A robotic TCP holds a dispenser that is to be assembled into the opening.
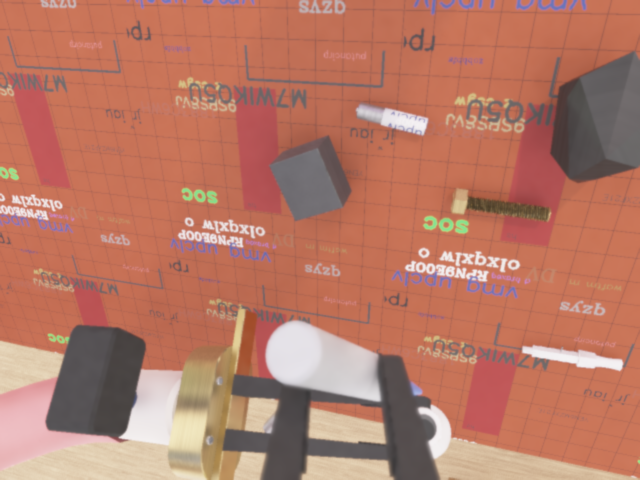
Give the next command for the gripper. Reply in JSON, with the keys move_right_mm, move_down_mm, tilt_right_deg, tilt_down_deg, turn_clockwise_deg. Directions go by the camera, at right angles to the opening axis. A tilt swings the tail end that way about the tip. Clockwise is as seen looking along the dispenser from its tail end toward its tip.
{"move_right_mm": 0.4, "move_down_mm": 13.6, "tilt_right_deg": 14, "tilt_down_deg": -1, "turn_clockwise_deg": 0}
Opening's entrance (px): [423, 427]
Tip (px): [419, 391]
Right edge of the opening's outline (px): [437, 427]
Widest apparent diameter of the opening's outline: 30 px
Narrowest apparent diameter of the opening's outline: 27 px
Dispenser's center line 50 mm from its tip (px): [382, 380]
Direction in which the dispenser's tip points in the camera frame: [0.42, 0.34, 0.84]
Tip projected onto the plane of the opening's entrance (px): [419, 396]
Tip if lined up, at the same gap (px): [423, 425]
